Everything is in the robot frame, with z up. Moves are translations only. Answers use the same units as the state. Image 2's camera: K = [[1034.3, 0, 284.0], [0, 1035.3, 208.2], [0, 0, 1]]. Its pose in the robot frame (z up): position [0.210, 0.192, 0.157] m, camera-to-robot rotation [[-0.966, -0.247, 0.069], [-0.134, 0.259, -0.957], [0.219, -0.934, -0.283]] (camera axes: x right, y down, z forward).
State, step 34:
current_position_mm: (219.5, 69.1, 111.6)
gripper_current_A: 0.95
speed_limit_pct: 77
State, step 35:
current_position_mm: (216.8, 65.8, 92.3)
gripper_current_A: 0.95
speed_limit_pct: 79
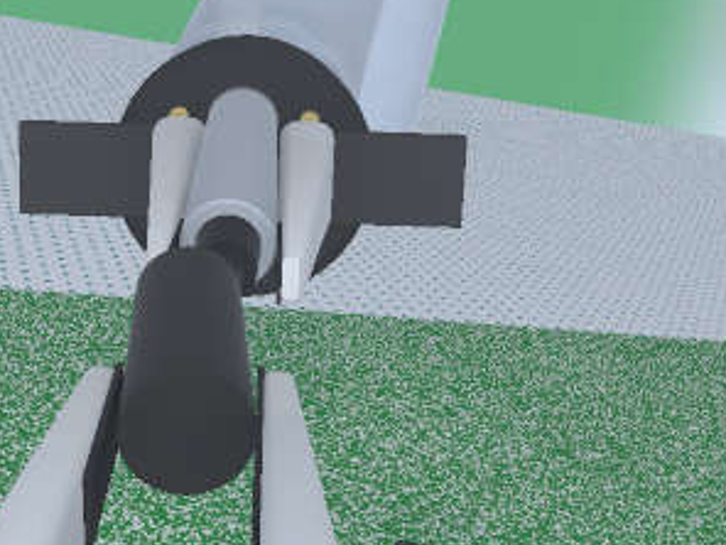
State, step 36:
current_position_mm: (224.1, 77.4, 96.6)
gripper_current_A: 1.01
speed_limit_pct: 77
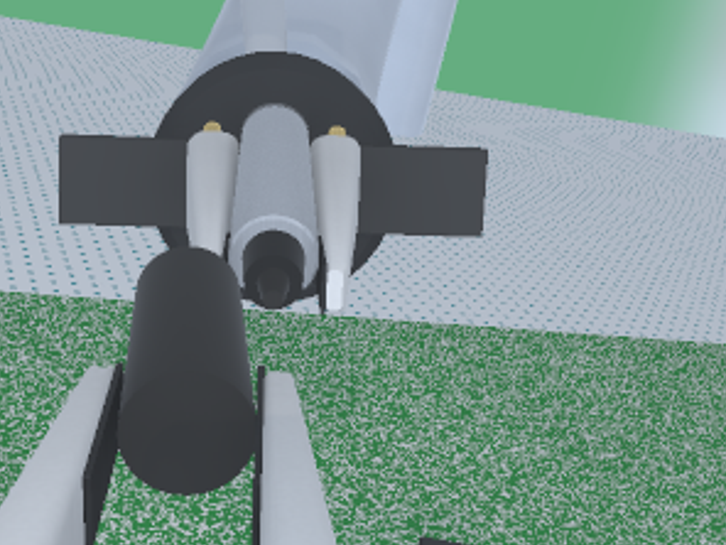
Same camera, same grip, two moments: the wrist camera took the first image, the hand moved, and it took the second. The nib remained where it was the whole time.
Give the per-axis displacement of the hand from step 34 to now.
(4.6, 8.3, -15.0)

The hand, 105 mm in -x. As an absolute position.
(119.1, 77.4, 96.6)
